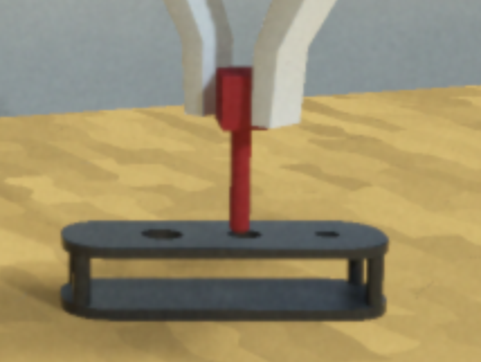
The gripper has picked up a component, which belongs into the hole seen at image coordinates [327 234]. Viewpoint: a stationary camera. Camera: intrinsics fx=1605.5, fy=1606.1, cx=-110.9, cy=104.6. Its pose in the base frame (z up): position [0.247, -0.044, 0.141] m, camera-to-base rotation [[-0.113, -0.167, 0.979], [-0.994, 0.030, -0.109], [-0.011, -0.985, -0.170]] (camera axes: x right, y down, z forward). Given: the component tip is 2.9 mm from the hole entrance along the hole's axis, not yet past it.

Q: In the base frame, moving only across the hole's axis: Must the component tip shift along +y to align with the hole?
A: No

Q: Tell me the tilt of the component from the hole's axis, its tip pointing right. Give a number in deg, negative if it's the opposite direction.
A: 0

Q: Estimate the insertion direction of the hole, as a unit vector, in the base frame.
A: [0.00, 0.00, -1.00]

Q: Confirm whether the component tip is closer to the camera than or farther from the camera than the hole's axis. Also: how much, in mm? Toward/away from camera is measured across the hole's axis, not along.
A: Unclear from this view: probably between 21.0 mm closer and 9.0 mm closer. A closer look or another angle would help.

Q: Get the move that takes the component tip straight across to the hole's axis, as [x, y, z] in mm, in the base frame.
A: [2.9, -27.8, 0.0]

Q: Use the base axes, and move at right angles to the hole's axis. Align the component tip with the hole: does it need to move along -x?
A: No
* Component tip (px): x=239, y=230
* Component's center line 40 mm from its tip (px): x=241, y=97
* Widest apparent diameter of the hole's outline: 25 px
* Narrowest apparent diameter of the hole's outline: 6 px
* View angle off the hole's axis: 76°
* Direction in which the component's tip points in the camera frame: [0.03, 0.97, 0.24]
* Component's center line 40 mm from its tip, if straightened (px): x=243, y=95
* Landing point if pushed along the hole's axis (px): x=239, y=240
